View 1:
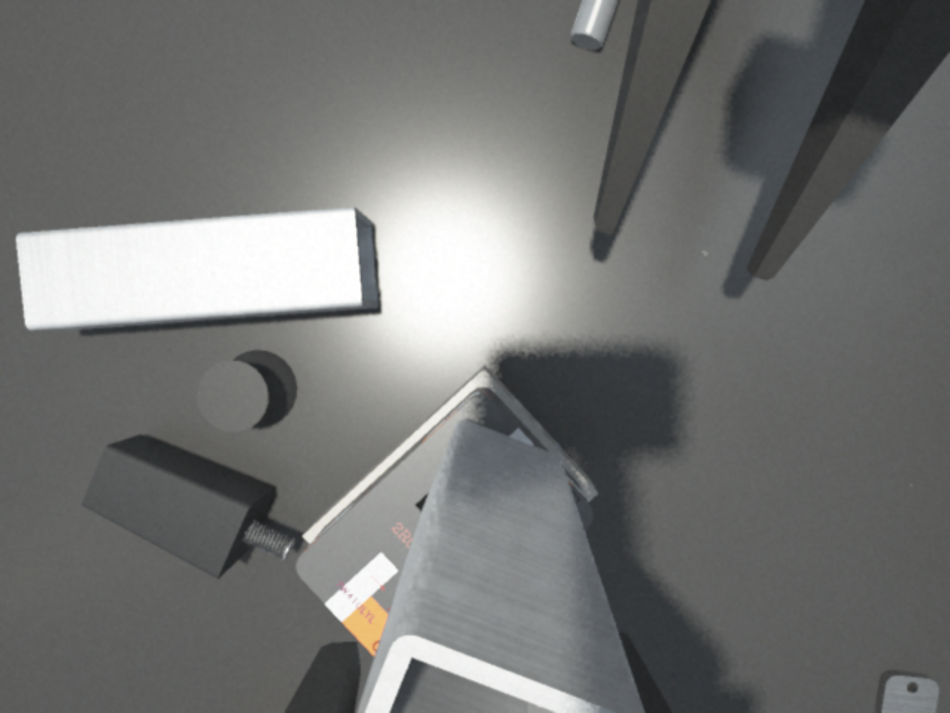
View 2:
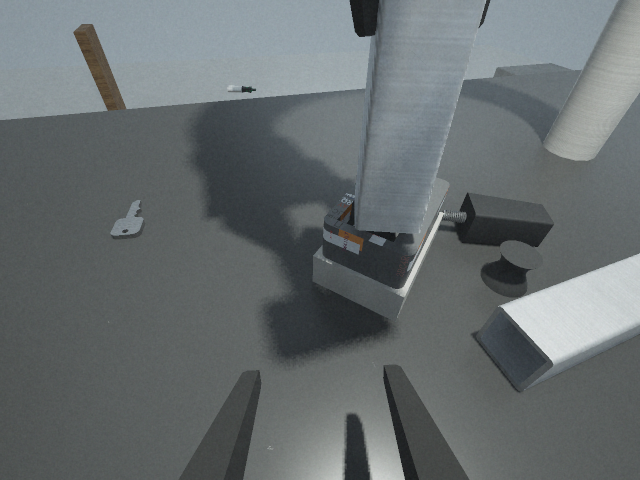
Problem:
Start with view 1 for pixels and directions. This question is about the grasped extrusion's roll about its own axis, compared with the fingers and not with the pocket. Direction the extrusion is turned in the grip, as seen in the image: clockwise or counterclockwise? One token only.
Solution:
clockwise

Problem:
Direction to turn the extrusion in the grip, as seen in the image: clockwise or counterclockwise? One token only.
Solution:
counterclockwise

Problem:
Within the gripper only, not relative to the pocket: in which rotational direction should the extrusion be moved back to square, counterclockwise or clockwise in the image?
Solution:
Counterclockwise

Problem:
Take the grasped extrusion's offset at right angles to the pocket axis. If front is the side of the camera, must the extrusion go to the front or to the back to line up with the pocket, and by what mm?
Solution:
To the back, 7.4 mm.

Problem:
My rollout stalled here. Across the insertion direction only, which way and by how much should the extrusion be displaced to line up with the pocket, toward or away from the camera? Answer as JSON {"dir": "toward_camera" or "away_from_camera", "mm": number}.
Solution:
{"dir": "away_from_camera", "mm": 7.4}

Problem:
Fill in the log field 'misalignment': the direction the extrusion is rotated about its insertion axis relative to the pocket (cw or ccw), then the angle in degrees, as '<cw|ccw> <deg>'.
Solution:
ccw 26

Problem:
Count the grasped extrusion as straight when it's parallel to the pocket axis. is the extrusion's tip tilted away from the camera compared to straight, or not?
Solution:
no

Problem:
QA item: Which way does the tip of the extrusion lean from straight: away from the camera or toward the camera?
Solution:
The tip leans 4° toward the camera.

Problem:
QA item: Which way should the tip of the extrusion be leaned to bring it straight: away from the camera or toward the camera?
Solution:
The tip should be leaned 4° away from the camera.
